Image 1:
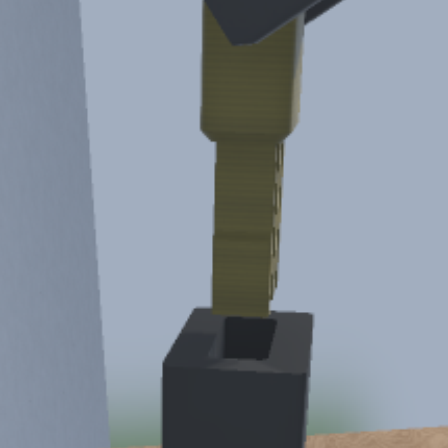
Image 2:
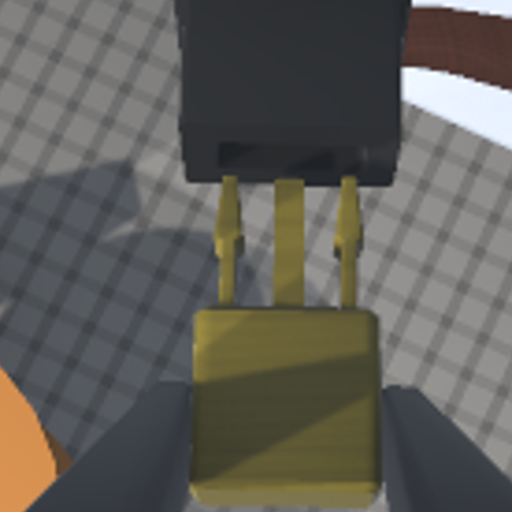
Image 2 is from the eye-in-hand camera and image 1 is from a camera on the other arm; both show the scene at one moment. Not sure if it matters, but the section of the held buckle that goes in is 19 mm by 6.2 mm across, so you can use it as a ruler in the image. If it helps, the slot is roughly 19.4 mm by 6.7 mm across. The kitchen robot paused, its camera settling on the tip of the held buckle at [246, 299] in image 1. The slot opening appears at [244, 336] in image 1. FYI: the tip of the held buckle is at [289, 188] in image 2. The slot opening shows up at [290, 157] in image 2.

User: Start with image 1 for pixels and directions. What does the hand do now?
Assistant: It's lined up and straight, so push it straight in.
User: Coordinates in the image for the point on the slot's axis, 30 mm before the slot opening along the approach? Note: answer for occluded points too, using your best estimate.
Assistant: [255, 59]
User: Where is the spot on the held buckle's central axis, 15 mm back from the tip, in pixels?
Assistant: [251, 163]
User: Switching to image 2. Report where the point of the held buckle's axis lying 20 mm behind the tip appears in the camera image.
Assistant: [287, 333]
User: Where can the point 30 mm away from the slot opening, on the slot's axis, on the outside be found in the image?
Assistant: [287, 375]
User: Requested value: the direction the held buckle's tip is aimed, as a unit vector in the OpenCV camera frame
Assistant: [0.01, -0.95, 0.30]
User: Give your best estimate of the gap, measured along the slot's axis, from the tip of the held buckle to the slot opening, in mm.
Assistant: 4.4
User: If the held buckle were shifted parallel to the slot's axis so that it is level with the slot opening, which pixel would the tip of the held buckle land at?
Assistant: [290, 157]
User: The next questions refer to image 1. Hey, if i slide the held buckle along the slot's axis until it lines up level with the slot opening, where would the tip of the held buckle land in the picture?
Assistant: [244, 336]
